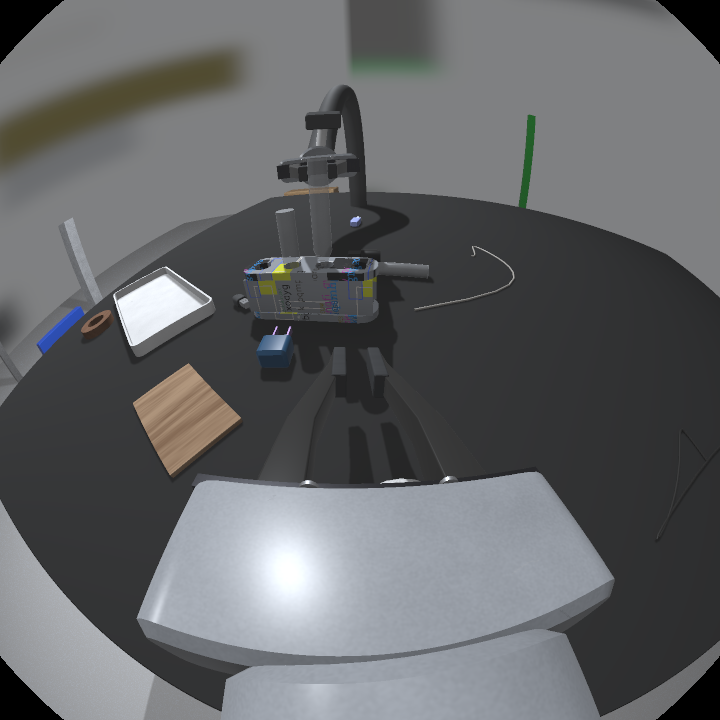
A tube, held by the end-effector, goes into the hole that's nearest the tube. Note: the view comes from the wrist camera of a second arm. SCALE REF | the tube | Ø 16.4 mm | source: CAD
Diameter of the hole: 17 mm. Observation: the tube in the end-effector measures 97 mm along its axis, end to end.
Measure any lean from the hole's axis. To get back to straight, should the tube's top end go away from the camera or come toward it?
Toward
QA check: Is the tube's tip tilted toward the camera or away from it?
The tip is tilted 4° toward the camera.
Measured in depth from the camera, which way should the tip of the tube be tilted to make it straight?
Away from the camera
